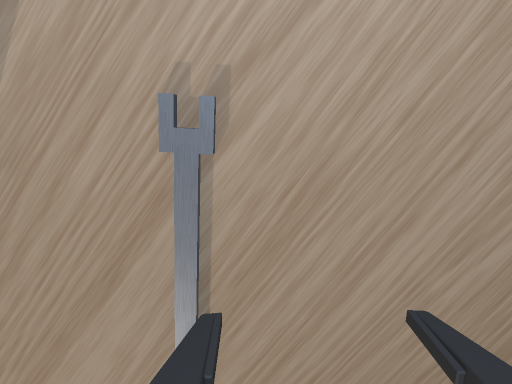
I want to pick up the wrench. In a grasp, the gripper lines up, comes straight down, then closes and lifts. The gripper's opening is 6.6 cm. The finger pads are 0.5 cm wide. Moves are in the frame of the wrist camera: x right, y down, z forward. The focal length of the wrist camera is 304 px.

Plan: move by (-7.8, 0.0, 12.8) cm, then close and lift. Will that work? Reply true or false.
true

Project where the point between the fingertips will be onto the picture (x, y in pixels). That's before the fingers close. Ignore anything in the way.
(182, 248)

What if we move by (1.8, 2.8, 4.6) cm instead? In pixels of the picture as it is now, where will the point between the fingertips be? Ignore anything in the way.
(332, 334)

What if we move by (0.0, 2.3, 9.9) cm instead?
(286, 291)

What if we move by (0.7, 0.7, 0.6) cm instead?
(330, 327)
